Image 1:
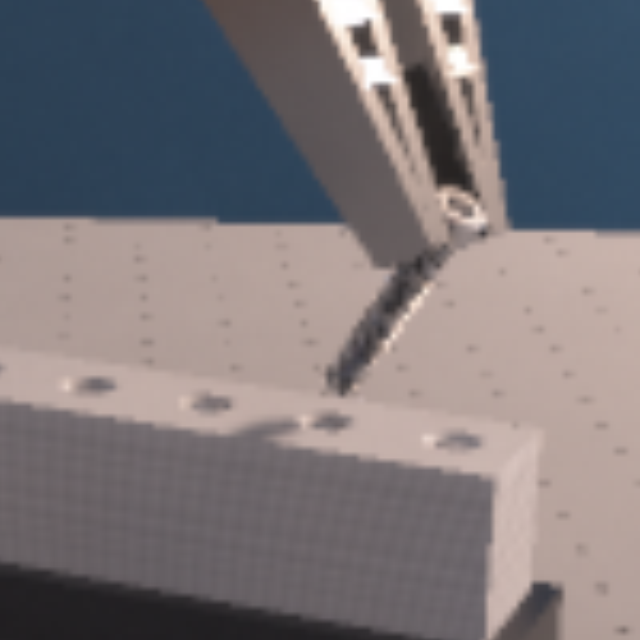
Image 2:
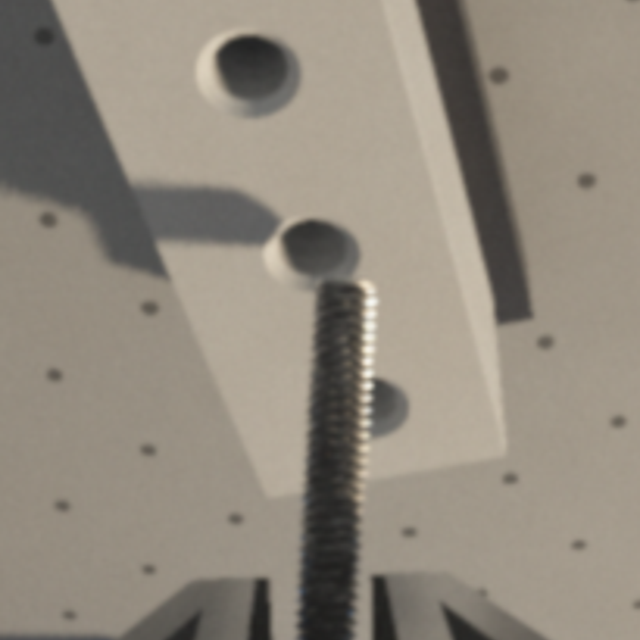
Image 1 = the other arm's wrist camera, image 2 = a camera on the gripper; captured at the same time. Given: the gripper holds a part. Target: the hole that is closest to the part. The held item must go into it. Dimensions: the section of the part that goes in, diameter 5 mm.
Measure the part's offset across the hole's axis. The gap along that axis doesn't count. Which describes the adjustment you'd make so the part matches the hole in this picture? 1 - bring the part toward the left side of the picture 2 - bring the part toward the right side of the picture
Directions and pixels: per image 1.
1
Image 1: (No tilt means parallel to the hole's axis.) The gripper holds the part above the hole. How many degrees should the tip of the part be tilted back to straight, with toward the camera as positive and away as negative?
+22°
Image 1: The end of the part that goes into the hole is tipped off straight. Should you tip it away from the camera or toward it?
toward
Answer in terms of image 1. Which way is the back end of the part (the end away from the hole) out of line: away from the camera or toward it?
Toward it
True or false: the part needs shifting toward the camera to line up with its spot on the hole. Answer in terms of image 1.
True
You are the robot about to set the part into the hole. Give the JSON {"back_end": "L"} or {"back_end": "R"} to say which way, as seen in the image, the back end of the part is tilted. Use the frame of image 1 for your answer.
{"back_end": "R"}
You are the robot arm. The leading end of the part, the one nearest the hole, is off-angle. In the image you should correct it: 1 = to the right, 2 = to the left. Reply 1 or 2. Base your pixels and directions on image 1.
1
